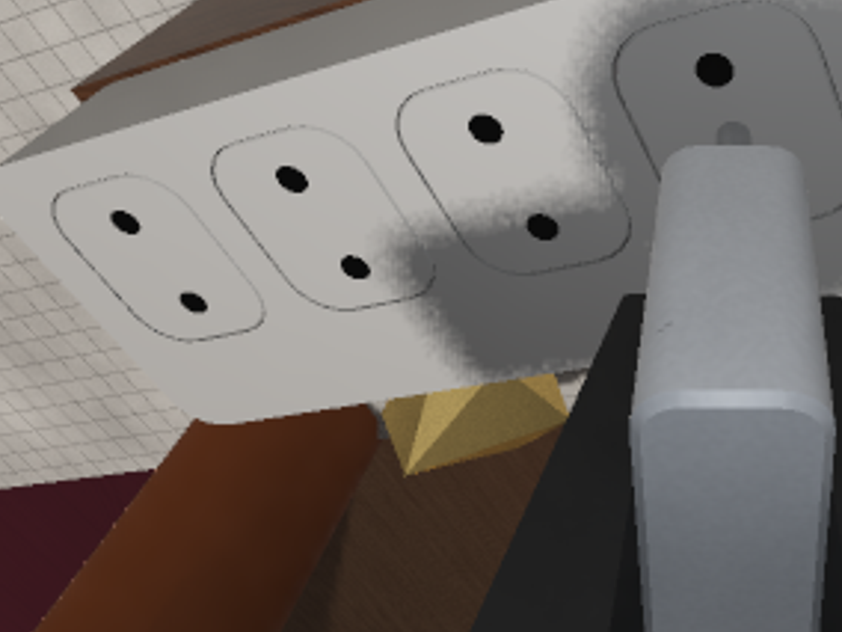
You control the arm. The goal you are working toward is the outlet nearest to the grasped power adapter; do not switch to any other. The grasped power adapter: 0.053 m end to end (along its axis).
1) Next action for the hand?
Swing the grasped power adapter's rear end 7° left and 4° away from the camera, pivoting on its tip. Turn it 20° counterclockwise, as seen from its rear end. Move the grasped power adapter 1.3 mm left and 2.2 mm towards the camera. Then guide it straight in.

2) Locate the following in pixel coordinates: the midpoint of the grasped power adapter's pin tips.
[733, 197]

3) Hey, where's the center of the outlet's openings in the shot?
[738, 127]

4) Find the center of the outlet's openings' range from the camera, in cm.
12.8 cm

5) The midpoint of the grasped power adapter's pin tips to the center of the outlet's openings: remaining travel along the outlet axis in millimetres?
12.8 mm

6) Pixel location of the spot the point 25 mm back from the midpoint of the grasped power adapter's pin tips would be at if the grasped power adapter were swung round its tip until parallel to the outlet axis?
[702, 342]

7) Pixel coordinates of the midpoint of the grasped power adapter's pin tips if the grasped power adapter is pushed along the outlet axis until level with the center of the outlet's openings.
[744, 142]
